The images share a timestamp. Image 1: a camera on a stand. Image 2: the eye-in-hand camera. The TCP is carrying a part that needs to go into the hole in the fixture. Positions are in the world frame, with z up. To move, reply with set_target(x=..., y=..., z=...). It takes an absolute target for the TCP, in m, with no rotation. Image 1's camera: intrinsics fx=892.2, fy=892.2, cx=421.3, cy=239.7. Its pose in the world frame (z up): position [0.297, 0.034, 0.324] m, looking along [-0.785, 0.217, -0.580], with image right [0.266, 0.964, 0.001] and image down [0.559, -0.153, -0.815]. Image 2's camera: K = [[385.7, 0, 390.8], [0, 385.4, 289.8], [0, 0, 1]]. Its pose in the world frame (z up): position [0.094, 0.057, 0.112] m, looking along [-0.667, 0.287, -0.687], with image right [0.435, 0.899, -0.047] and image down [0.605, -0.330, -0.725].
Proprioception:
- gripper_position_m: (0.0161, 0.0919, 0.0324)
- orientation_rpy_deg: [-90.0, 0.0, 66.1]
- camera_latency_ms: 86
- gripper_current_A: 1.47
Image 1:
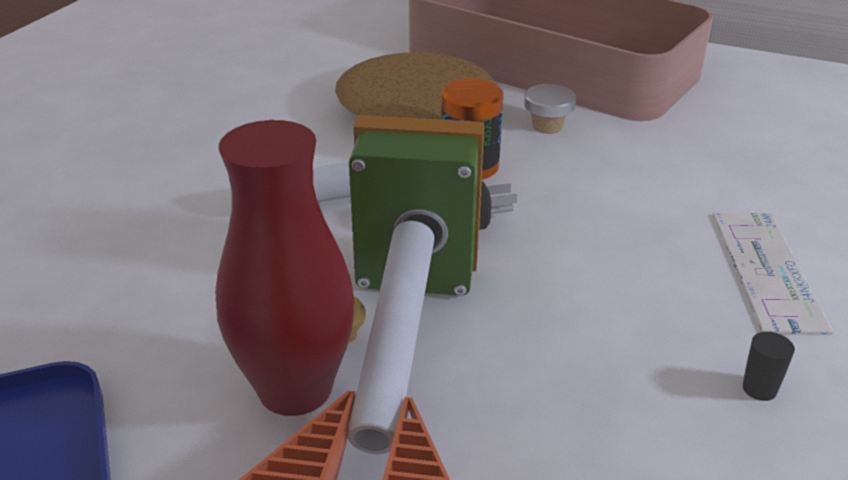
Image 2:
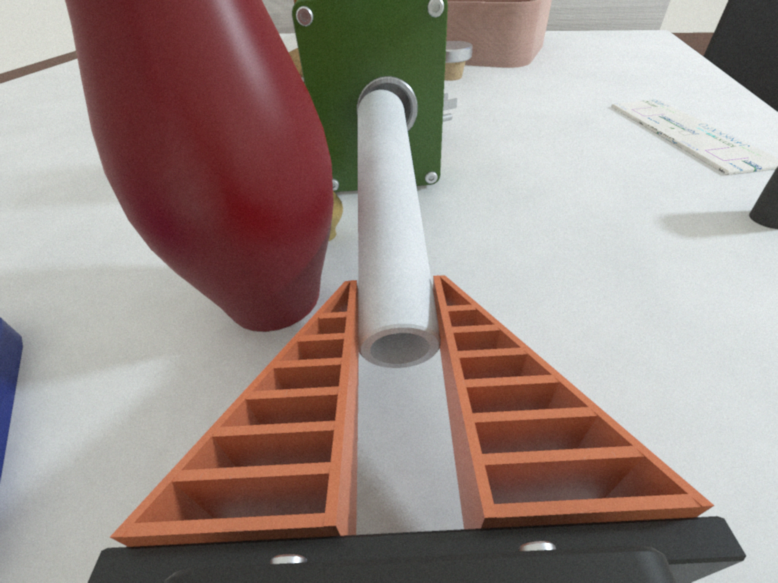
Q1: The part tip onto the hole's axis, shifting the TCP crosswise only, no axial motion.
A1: set_target(x=0.0174, y=0.0950, z=0.0324)
